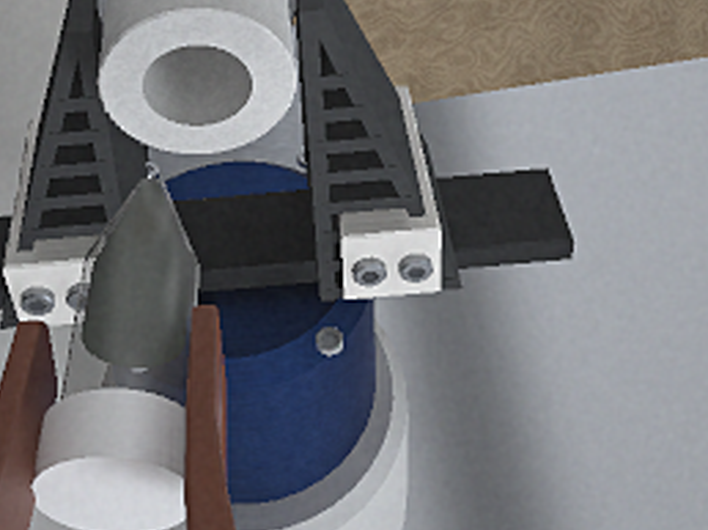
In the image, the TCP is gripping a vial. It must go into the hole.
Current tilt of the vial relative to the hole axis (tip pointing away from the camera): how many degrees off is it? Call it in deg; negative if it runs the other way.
-3
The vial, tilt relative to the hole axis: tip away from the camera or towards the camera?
Towards
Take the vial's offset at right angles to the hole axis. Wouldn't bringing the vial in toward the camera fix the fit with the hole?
Yes
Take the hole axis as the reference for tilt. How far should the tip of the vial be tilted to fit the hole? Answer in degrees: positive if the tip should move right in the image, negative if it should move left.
-4°
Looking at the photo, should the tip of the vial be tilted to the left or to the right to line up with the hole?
To the left.
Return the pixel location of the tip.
(151, 185)
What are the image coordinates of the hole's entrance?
(197, 86)
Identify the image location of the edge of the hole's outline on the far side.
(196, 126)
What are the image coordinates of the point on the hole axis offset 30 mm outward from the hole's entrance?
(198, 252)
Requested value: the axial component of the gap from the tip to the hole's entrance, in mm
18.3
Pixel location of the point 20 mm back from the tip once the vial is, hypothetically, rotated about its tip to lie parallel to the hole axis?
(146, 314)
